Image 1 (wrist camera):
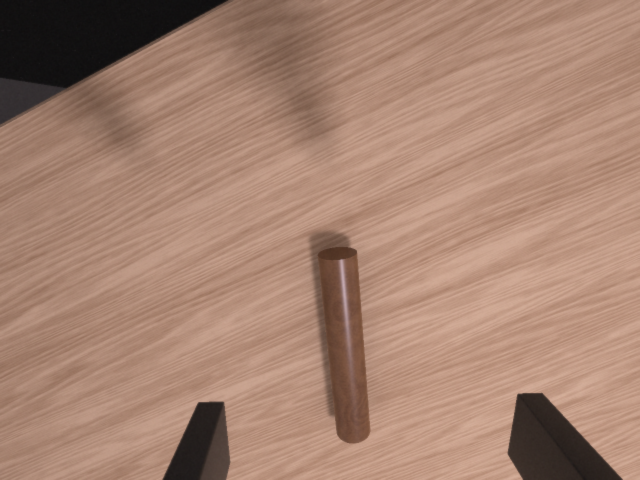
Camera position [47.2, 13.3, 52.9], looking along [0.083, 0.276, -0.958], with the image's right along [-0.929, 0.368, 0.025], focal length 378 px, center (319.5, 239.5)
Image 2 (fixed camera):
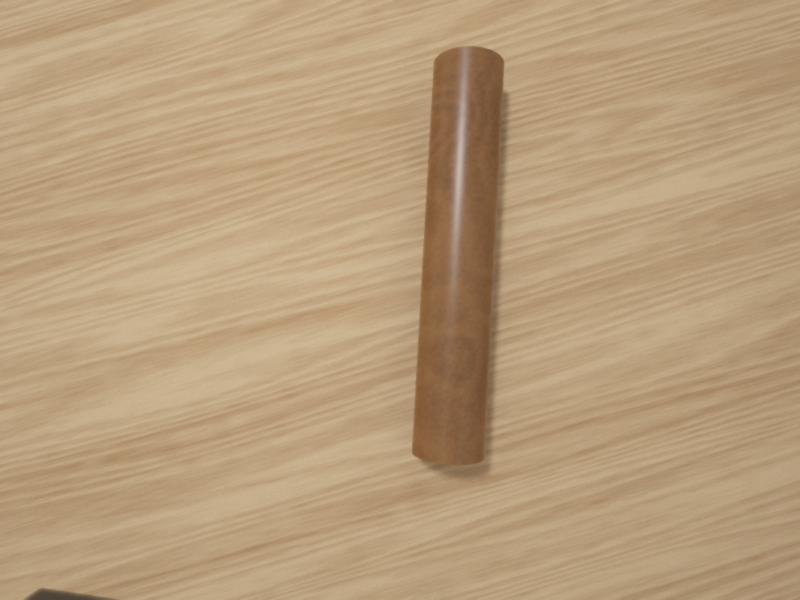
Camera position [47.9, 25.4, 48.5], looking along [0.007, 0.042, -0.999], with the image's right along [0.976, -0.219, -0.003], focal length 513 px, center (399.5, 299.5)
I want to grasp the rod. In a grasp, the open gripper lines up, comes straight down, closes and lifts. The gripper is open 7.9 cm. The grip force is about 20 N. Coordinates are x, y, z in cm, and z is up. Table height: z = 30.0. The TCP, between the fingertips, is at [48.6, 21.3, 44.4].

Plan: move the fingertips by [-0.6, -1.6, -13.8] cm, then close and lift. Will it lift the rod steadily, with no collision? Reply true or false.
false
